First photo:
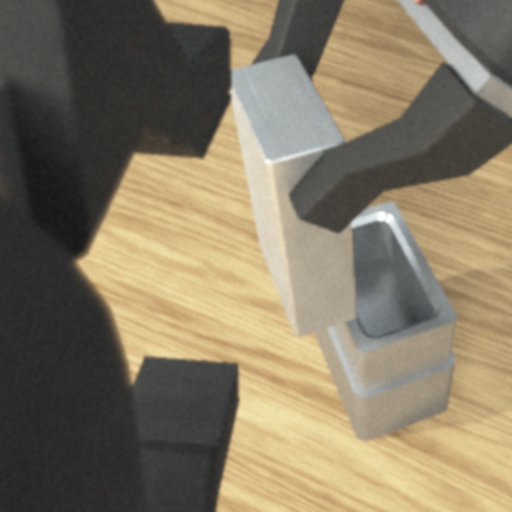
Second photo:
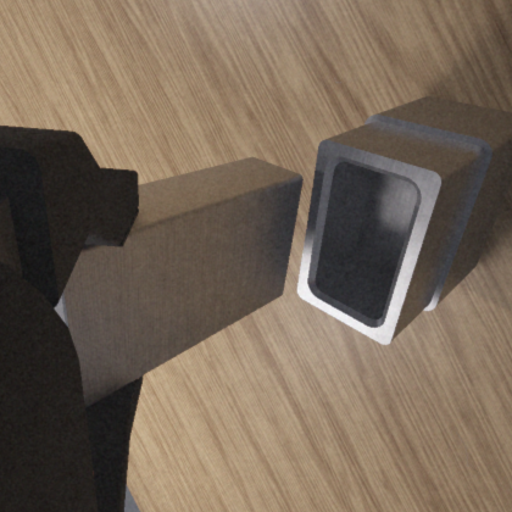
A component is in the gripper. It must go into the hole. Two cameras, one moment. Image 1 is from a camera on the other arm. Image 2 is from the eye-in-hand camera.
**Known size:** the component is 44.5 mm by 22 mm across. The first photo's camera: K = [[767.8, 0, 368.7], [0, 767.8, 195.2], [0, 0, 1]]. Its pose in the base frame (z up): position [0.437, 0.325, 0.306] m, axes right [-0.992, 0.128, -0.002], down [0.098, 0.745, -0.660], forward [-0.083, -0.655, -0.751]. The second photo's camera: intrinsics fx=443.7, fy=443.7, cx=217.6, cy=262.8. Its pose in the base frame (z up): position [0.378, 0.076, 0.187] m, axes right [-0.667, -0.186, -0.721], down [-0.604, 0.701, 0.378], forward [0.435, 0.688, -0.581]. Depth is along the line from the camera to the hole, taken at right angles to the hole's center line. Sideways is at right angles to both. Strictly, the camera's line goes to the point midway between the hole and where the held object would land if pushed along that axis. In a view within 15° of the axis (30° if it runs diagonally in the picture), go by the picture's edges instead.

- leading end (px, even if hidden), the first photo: (306, 280)
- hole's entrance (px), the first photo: (378, 271)
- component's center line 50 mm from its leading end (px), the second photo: (146, 278)

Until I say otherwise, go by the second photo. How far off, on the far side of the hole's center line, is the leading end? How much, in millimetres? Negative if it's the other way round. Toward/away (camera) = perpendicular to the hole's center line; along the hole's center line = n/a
19.5

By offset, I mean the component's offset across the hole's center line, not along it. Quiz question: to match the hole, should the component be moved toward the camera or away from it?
Toward it
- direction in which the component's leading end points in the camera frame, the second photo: [0.72, -0.32, 0.62]

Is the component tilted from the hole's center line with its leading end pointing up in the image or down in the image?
down

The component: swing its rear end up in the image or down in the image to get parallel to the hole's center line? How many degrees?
down, 2.9 degrees
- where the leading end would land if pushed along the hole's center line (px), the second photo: (286, 218)

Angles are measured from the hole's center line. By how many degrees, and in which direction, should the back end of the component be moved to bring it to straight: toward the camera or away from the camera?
3.0°, away from the camera

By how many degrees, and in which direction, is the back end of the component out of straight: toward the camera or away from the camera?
3.0°, toward the camera

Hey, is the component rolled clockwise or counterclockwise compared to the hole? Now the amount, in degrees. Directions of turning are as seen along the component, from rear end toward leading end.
0.0 degrees
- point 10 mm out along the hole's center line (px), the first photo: (378, 255)
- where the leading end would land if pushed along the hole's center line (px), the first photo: (308, 296)
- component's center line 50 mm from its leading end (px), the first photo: (292, 176)
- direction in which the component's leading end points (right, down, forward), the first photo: [0.03, 0.71, 0.70]
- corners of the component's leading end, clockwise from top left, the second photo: (251, 156), (303, 176), (282, 295), (238, 269)
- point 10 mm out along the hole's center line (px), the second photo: (337, 258)
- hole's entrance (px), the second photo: (355, 247)
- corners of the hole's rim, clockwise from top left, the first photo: (322, 233), (386, 214), (438, 312), (369, 336)
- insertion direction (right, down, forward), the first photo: [0.00, 0.66, 0.75]
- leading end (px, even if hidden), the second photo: (267, 228)

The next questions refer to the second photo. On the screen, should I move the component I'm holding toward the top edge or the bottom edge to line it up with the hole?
bottom

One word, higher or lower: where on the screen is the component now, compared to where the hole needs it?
higher

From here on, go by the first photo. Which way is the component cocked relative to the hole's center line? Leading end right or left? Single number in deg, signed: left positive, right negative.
-1.3
